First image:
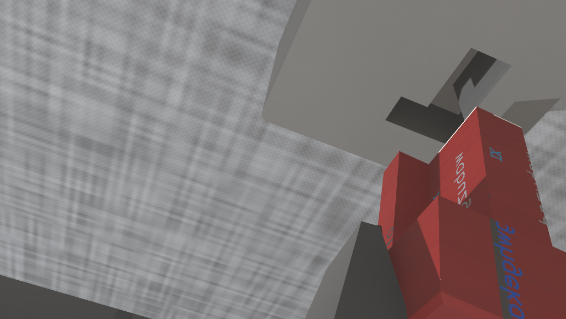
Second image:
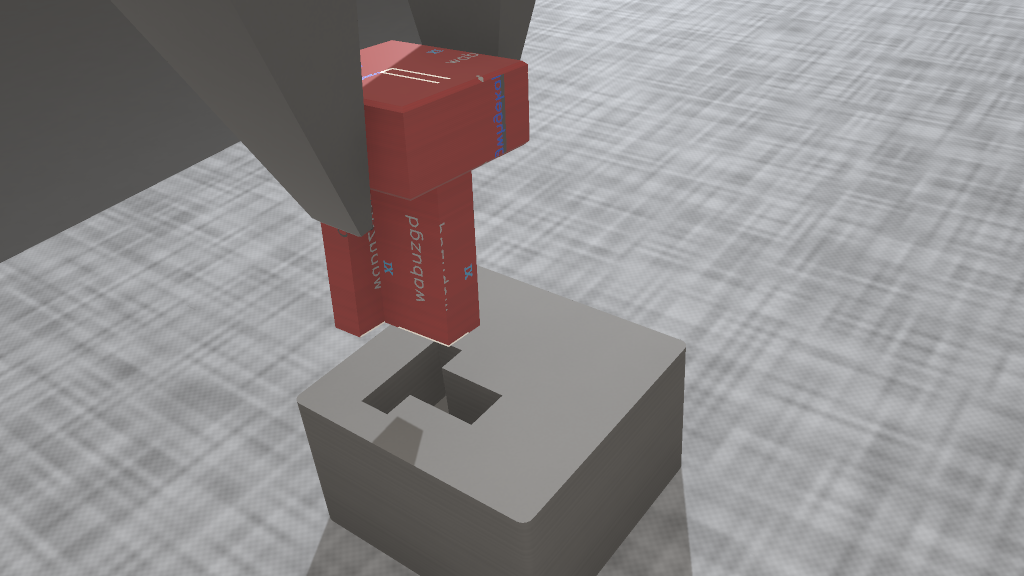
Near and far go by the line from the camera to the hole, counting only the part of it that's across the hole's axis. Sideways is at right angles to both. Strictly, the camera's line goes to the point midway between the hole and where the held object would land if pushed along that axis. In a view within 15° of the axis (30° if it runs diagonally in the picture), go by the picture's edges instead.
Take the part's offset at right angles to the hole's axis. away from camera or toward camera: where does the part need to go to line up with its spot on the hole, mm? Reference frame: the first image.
toward camera, 3.2 mm

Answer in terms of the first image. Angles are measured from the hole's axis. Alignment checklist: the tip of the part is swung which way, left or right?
right

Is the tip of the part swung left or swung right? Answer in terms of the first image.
It's swung right.

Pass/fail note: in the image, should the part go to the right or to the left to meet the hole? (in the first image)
To the right

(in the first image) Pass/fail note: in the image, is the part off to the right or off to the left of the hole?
Off to the left

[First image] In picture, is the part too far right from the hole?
No

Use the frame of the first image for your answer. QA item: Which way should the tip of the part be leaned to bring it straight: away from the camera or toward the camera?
The tip should be leaned 4° toward the camera.
